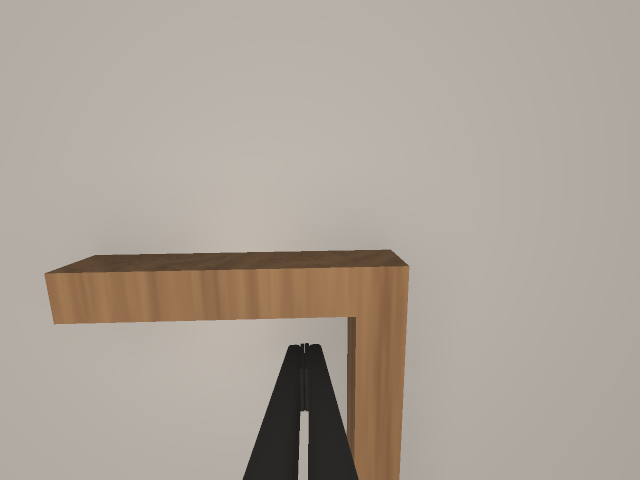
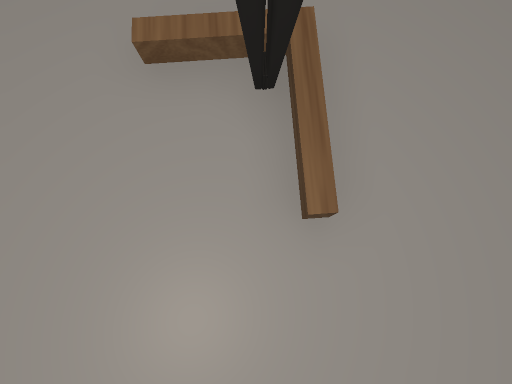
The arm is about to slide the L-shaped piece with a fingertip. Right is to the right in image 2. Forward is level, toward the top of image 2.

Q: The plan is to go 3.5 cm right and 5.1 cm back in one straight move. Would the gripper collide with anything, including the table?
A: Yes
